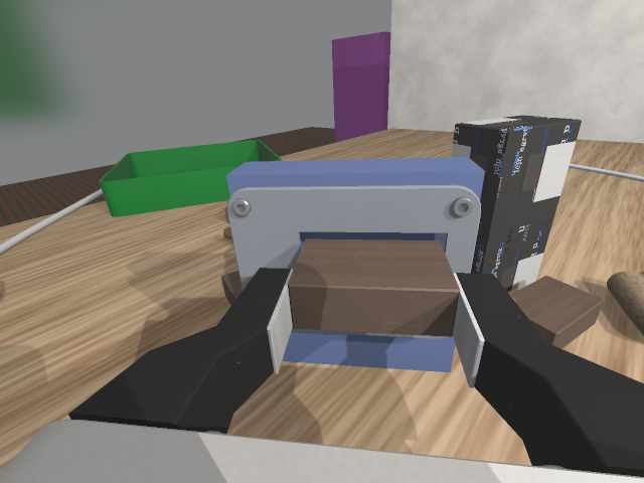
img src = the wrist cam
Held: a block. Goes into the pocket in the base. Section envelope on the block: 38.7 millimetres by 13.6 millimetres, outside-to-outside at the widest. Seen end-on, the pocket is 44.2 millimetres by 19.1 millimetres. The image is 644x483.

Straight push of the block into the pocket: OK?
Yes. It's lined up and straight, so slide it straight in.

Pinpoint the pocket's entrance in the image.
(370, 260)

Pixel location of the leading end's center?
(370, 259)

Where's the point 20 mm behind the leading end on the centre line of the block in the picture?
(370, 299)

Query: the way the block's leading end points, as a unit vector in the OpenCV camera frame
[0.13, -0.45, 0.88]

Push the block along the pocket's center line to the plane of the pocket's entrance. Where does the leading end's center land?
(370, 255)

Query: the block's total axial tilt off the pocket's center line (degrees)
0°
